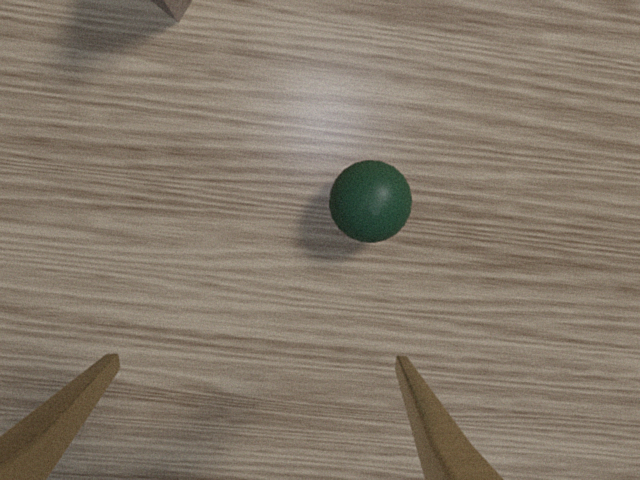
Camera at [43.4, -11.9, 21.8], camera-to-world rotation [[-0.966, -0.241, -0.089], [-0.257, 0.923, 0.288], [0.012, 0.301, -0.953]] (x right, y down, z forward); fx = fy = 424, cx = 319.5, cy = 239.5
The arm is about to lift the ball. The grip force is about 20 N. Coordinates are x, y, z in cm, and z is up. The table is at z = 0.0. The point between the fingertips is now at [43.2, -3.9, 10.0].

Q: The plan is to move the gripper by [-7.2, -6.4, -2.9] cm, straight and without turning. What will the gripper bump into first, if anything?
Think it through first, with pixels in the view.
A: Path of the gripper's tip: [258, 361] to [505, 207]
Height above the table: 10.0 cm to 7.1 cm
Nothing is in the way.
Answer: Nothing
